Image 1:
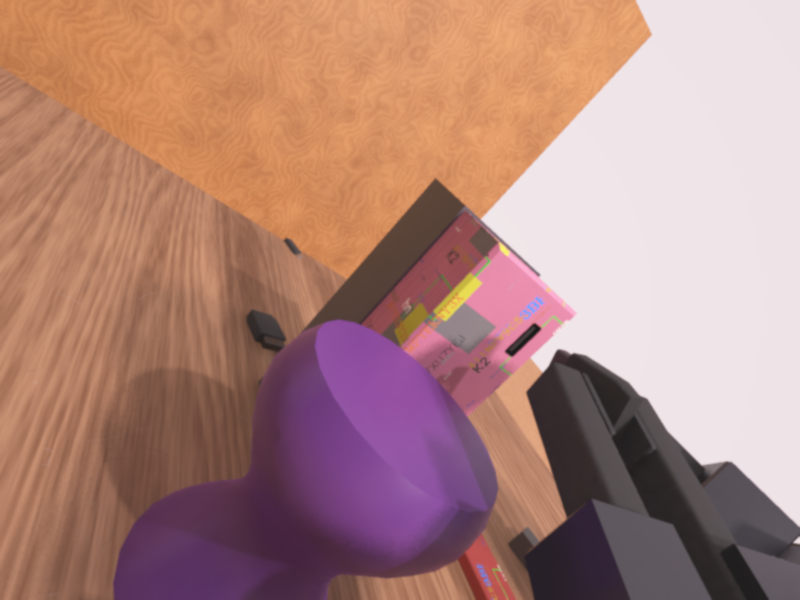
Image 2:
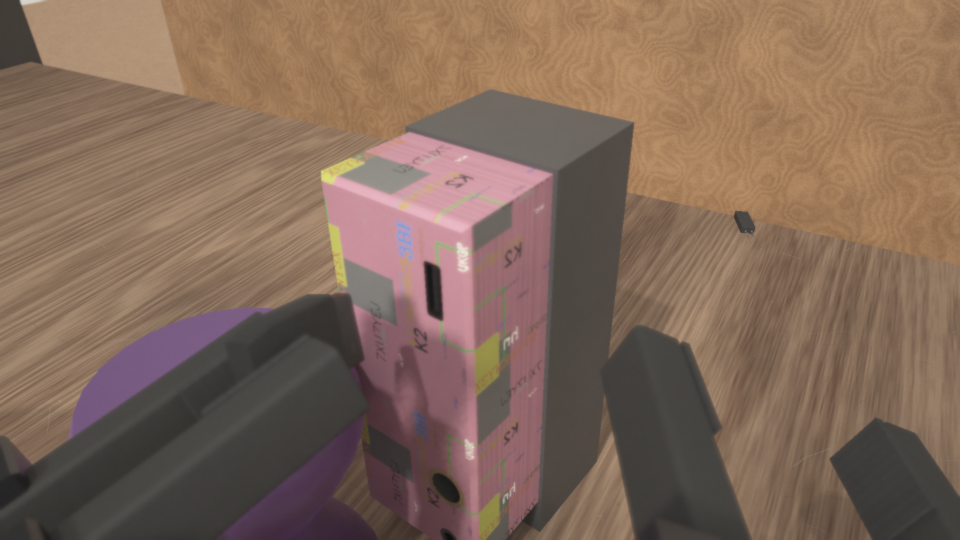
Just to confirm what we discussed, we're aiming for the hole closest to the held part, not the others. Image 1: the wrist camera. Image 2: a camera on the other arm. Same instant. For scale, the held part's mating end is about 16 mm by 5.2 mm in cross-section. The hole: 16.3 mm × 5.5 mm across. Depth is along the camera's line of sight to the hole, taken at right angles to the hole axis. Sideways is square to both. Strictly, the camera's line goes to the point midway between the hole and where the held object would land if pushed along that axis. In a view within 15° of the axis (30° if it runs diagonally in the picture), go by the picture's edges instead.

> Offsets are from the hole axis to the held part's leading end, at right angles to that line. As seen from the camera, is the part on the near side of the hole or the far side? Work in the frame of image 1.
near
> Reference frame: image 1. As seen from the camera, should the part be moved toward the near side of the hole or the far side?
far
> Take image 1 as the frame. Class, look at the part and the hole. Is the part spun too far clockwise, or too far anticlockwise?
anticlockwise
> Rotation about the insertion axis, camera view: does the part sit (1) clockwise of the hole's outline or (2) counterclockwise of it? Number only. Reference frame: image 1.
2
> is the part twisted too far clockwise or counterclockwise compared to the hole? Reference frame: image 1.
counterclockwise
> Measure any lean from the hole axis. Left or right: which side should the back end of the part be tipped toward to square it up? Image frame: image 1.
Left
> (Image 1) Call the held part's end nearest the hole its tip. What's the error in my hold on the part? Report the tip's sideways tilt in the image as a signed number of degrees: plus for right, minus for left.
-13°
